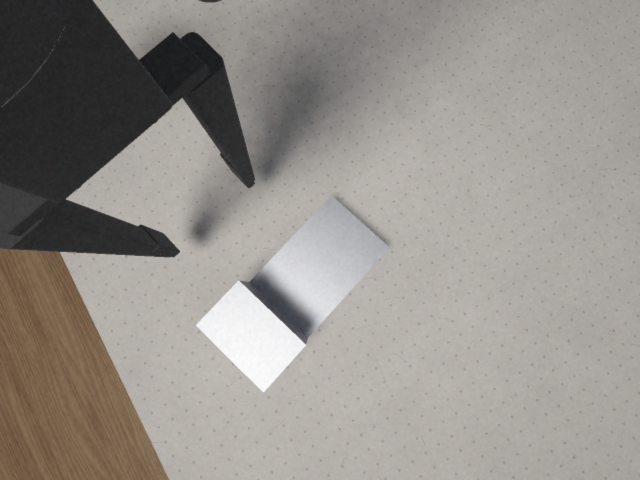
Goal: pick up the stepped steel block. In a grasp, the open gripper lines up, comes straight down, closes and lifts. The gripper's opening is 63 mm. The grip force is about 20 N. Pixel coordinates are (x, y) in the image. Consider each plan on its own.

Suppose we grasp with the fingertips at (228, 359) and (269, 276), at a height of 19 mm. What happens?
It swings in the fingers, since they grip too far from its center of mass.

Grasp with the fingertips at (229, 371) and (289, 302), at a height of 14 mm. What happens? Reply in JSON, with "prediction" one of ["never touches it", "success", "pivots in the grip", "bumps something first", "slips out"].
{"prediction": "success"}

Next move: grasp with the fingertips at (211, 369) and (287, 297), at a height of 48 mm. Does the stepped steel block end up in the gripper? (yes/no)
no

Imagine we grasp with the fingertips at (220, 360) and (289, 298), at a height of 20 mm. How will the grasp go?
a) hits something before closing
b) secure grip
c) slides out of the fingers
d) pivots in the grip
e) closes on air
b

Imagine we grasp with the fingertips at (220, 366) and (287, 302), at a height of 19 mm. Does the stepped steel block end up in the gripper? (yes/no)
yes

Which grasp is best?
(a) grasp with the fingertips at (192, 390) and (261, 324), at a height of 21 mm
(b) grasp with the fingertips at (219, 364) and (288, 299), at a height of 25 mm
(b)

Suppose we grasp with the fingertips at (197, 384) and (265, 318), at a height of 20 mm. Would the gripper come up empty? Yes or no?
Yes

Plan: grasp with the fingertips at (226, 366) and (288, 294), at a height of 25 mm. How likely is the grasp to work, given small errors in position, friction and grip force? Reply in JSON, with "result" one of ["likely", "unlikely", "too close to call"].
{"result": "likely"}
